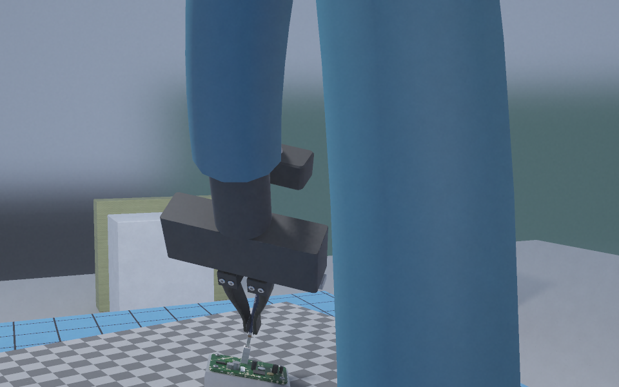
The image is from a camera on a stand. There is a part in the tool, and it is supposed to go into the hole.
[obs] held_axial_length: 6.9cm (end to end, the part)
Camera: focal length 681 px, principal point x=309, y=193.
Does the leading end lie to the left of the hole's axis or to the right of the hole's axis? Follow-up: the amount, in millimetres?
right, 0.1 mm
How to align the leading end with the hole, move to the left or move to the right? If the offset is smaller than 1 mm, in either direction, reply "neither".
neither
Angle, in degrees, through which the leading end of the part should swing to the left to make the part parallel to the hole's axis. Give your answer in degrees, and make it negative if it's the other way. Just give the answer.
0
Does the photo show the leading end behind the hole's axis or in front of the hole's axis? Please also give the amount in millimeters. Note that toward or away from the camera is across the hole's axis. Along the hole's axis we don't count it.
Hard to tell from this view: probably between 11.0 mm in front and 3.0 mm behind. A closer look or another angle would help.
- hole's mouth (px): x=247, y=346
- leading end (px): x=247, y=346
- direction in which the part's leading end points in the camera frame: [-0.21, 0.98, 0.06]
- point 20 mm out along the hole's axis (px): x=251, y=325
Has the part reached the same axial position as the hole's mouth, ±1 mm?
yes
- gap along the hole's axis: 0.2 mm
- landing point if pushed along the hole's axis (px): x=247, y=346
